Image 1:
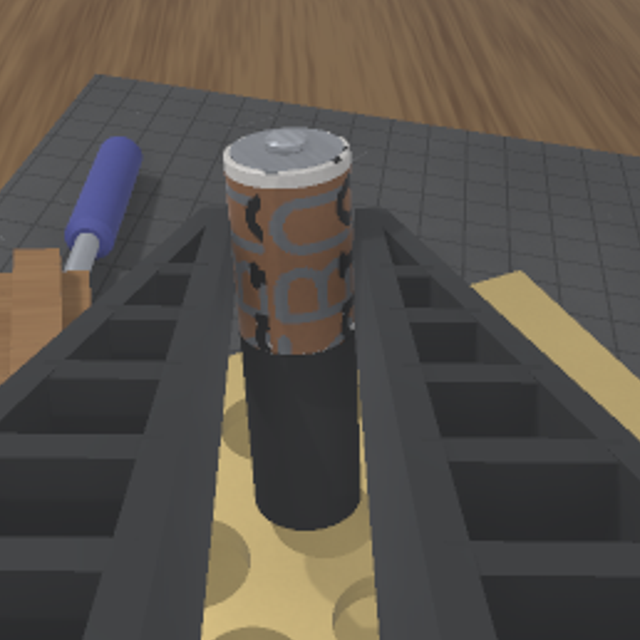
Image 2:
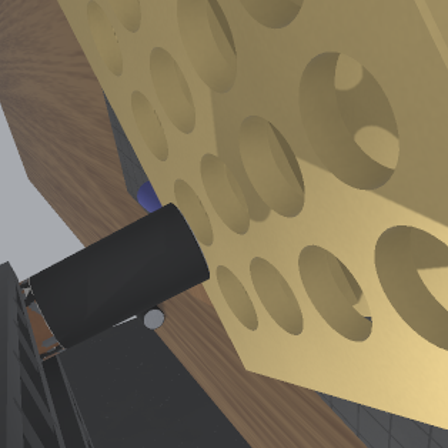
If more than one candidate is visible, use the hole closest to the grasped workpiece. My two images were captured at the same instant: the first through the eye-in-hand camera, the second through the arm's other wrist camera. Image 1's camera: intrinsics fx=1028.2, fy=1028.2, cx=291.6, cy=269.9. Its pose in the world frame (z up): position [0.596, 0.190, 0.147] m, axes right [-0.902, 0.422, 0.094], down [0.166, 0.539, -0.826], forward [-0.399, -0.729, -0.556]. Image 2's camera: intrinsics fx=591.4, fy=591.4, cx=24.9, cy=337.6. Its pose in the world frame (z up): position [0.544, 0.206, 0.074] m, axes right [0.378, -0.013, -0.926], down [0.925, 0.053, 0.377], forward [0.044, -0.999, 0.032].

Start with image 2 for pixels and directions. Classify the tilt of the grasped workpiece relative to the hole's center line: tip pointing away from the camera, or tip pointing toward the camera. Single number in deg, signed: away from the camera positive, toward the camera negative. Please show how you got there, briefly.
If it were straight, the grasped workpiece would be seen about 74° from end-on
It's seen about 83° from end-on
Its back end leans 83 - 74 = 9° away from the camera, so its tip points toward the camera
Answer: -9

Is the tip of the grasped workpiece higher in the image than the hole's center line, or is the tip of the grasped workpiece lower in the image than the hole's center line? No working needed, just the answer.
Lower

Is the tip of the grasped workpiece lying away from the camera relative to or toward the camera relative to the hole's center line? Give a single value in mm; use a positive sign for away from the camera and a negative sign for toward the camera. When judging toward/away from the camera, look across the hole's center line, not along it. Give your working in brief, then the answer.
Image 2: tip at (191, 240), hole at (224, 194)
Image 1: tip at (308, 496), hole at (323, 515)
Let g be the gap along the axis, d the offset away from image 2's camera, and s the offset downward in image 2
s ≈ 4.2 mm
In image 2 it looks 7.6 mm out along the axis: 0.94 g + 0.35 d - 0.01 s = 7.6
In image 1 it looks -2.1 mm across the axis (right is positive): -0.47 d - 0.88 s = -2.1
Solving: g = 9.4 mm, d = -3.4 mm
Answer: -3.4

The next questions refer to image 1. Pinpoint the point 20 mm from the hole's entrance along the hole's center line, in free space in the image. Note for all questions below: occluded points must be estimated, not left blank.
(327, 414)

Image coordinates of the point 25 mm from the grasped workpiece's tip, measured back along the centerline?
(298, 337)

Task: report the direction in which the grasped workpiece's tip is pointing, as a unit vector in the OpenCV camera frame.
[0.06, 0.89, 0.46]

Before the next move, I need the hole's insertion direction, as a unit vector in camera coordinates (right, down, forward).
[-0.01, 0.81, 0.59]

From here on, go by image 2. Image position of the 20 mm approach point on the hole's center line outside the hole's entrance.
(120, 249)

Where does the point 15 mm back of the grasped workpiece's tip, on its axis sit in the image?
(110, 281)

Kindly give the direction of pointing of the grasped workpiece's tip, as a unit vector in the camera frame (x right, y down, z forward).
[0.87, -0.44, -0.20]

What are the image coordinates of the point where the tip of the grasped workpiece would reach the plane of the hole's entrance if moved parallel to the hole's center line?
(241, 213)

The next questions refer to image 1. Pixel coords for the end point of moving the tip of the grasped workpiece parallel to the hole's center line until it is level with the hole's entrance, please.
(307, 541)
